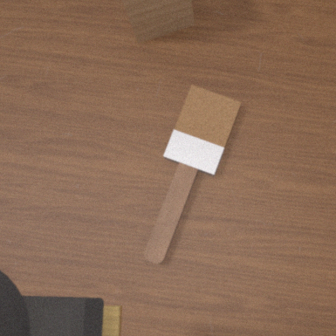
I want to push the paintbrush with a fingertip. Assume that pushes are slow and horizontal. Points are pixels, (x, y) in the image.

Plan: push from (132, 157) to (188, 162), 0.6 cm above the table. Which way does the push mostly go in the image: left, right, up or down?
right

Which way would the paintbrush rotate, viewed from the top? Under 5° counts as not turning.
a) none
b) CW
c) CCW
a
